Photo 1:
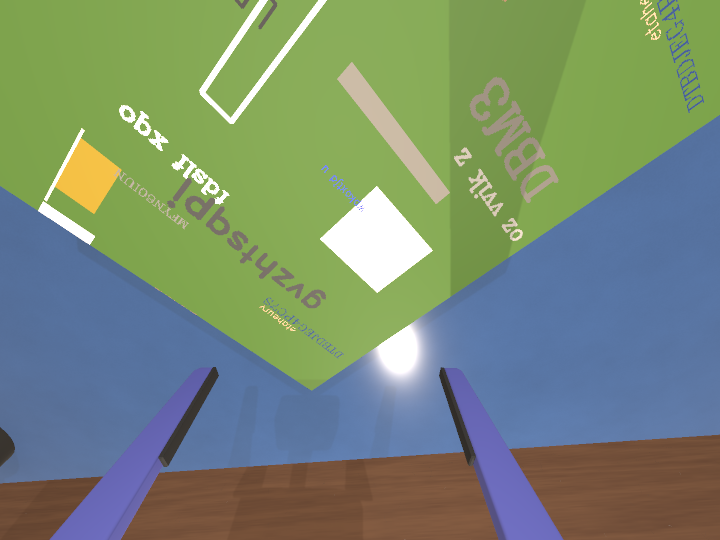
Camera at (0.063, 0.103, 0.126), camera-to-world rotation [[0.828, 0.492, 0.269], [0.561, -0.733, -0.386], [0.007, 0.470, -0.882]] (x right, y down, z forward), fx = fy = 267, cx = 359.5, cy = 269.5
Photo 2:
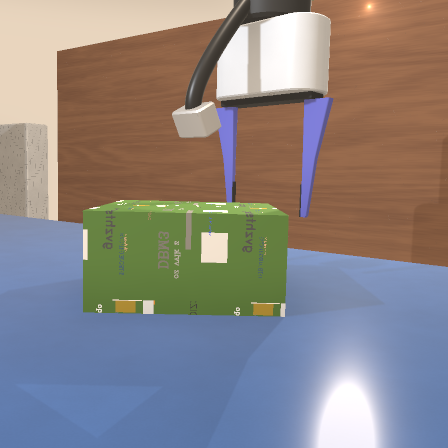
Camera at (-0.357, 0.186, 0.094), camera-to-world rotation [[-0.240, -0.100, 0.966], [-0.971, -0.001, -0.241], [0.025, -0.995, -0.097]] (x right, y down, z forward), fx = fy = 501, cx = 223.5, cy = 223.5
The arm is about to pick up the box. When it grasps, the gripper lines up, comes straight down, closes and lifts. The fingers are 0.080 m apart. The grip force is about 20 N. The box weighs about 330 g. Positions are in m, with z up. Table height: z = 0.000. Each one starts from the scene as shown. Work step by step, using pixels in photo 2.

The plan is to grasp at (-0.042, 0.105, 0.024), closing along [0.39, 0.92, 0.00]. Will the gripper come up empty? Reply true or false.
Open fingertips: (168, 278) and (287, 285)
Their height above the table: 0.024 m
Way in: a finger hits the box at (167, 212).
Answer: true

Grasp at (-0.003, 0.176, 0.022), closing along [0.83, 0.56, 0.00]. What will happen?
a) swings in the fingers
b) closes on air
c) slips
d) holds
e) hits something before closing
Open fingertips: (82, 268) and (150, 286)
Their height above the table: 0.022 m
Way in: clear.
The fingers overlap it by 0.047 m from their tips.
They meet a corner or a slope.
That's too steep for friction to hold.
Answer: c
